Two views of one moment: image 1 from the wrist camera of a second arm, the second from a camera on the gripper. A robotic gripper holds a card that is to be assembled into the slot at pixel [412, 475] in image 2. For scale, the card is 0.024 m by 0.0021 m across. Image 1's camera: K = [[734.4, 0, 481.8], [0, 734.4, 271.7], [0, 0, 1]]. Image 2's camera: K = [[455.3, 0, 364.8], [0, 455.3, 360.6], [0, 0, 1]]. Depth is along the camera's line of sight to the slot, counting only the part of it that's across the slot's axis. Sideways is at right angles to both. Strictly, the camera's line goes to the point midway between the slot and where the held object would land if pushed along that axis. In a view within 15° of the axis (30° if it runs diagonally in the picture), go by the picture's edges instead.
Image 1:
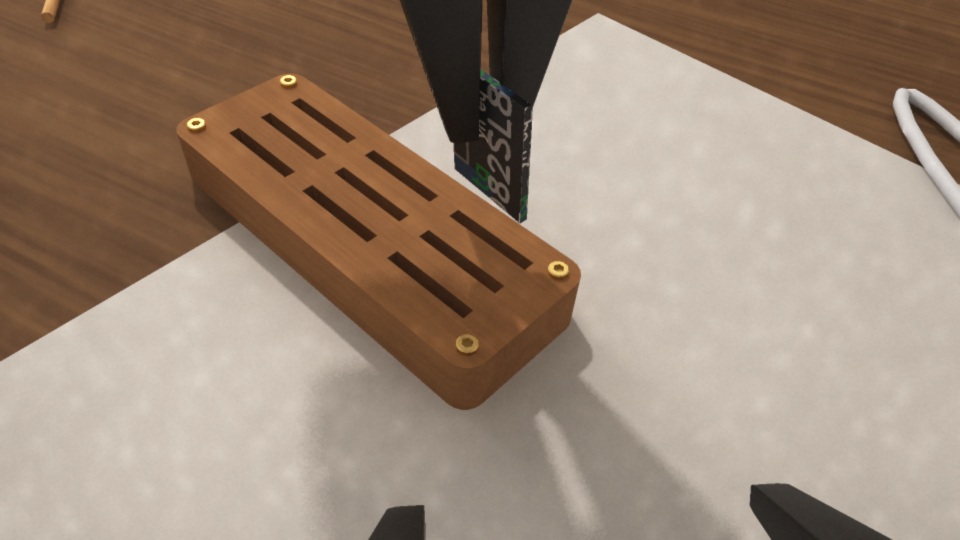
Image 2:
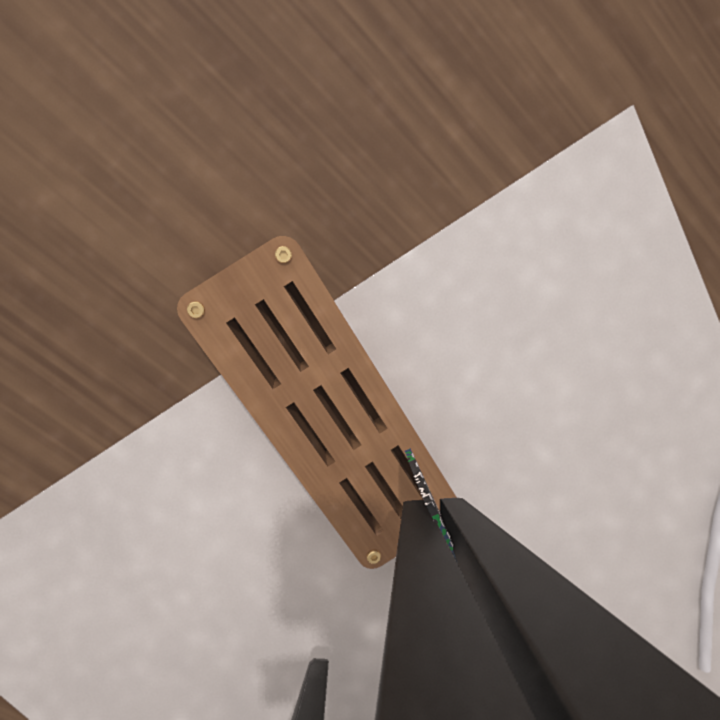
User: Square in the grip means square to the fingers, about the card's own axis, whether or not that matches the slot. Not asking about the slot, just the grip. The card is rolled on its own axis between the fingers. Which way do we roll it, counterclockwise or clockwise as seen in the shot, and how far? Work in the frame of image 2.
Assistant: Clockwise, 23°
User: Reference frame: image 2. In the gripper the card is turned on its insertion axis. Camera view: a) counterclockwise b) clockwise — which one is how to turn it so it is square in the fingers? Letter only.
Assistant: b
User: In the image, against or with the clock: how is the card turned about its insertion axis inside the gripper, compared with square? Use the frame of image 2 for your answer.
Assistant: against the clock
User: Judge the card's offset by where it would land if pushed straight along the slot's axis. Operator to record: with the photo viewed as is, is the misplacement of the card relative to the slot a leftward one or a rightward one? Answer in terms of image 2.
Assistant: Rightward
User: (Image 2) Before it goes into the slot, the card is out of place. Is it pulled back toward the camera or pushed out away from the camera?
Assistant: Pulled back
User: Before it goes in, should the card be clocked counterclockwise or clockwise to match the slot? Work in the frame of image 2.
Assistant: counterclockwise
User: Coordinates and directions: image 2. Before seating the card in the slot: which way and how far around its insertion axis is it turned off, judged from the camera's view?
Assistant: clockwise 7°
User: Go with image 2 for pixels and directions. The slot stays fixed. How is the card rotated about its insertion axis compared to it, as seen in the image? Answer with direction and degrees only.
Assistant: clockwise 7 degrees
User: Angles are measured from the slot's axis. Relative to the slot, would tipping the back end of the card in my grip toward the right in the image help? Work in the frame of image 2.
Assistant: Yes
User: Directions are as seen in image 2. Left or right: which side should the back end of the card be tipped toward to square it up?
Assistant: Right
